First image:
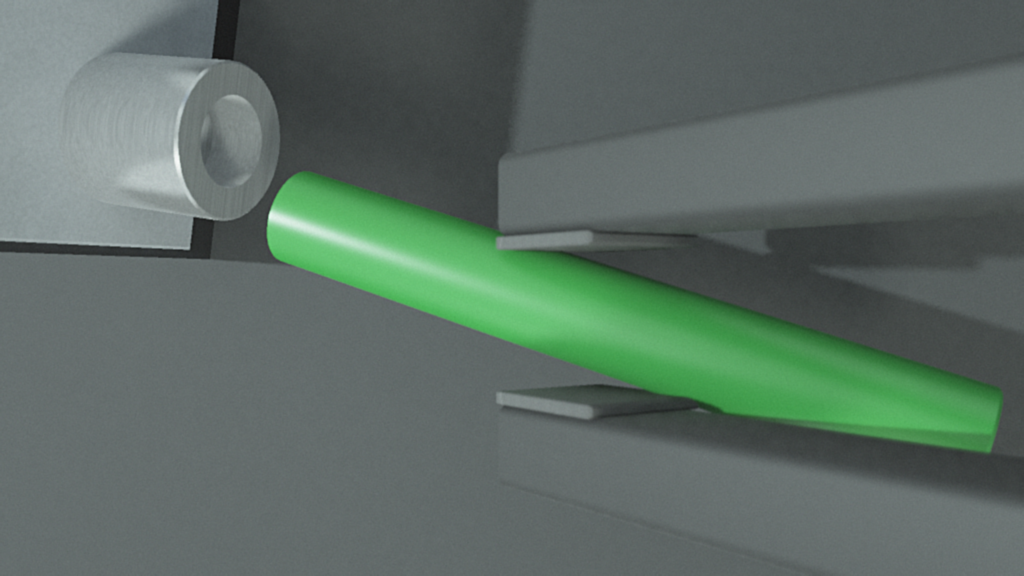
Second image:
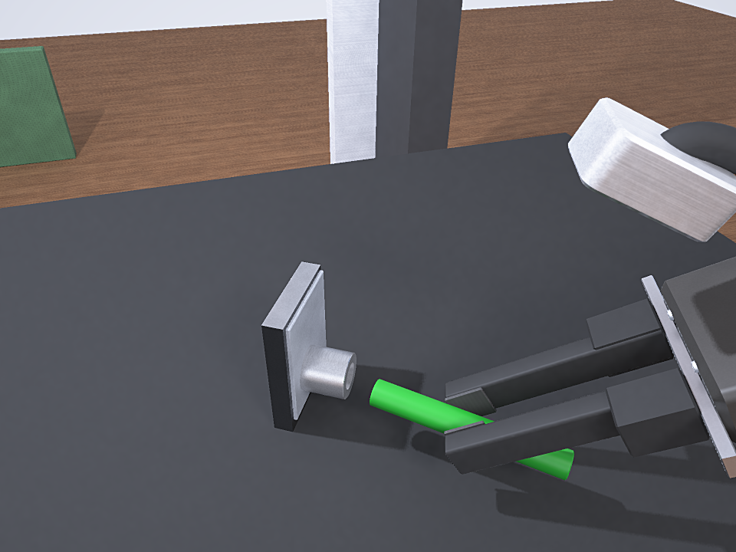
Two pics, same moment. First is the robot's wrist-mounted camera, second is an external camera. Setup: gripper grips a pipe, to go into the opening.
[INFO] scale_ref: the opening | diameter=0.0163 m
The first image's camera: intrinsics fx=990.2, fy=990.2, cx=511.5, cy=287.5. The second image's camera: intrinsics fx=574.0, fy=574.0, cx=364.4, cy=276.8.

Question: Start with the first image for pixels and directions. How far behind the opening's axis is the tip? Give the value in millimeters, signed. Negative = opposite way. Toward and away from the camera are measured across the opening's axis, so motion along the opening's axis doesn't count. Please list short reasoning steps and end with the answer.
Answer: The first image: tip at (297, 216), opening at (232, 142)
The second image: tip at (375, 392), opening at (350, 375)
Let g be the gap along the axis, d the offset away from the first image's camera, and s the offset downward in the first image
s ≈ 11.2 mm
In the first image it looks 11.2 mm out along the axis: 0.77 g + 0.63 d - 0.03 s = 11.2
In the second image it looks 5.9 mm across the axis (down is positive): 0.66 d + 0.75 s = 5.9
Solving: g = 18.1 mm, d = -3.8 mm
=> -3.8

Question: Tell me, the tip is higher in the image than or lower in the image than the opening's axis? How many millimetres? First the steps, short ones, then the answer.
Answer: Tip at (297, 216), opening at (232, 142)
Gap along the axis ≈ 18.1 mm
Pushed straight in, it lands at (210, 204)
Its miss has a component of 64.5 px toward the bottom of the picture
Scale that way ≈ 5.74 px/mm
Offset = 64.5 / 5.74 = 11.2 mm
=> lower, 11.2 mm

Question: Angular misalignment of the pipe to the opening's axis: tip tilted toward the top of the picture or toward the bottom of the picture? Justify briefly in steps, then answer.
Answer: Tip at (297, 216)
50 mm back along its center line: (572, 308)
If it were straight, that would be at (578, 257)
The difference has a component of 52.2 px toward the bottom of the picture
At about 6.74 px/mm, that's 52.2 / 6.74 = 7.7 mm
Its rear end leans asin(7.7 / 50) = 9° that way, so its tip points toward the top of the picture
=> up

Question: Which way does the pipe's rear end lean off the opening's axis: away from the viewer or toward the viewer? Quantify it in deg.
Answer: away, 2 deg

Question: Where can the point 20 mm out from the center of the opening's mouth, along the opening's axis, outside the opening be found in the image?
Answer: (327, 152)

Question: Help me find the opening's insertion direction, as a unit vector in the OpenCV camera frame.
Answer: [-0.91, -0.15, 0.39]

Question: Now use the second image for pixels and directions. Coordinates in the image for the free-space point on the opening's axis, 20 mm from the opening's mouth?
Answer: (382, 382)

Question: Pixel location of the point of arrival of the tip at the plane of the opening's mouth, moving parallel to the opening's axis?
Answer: (344, 385)

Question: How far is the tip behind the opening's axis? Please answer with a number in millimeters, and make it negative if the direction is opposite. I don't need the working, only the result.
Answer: -10.3

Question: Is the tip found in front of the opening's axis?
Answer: yes
